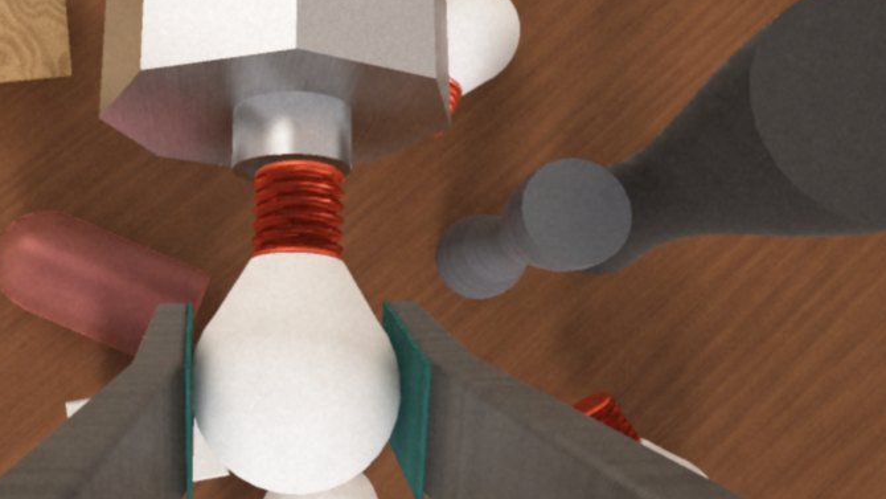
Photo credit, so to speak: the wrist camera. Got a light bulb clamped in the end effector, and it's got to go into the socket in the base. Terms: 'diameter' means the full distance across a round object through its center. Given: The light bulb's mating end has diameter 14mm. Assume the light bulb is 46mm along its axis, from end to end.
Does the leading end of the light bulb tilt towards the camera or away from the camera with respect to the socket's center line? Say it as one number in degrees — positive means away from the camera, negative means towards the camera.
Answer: 4
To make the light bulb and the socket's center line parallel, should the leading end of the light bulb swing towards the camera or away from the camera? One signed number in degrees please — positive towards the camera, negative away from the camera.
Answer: 4
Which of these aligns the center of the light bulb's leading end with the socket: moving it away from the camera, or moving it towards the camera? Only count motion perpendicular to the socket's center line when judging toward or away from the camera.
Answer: away
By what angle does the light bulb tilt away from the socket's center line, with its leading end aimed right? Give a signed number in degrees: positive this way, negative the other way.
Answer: 1
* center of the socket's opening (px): (291, 171)
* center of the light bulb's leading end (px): (298, 174)
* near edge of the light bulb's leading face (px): (299, 159)
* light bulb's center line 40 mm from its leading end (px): (292, 445)
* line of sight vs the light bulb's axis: 70 degrees
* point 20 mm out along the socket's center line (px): (290, 291)
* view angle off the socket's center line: 74 degrees
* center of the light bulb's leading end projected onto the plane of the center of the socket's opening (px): (299, 154)
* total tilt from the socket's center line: 4 degrees
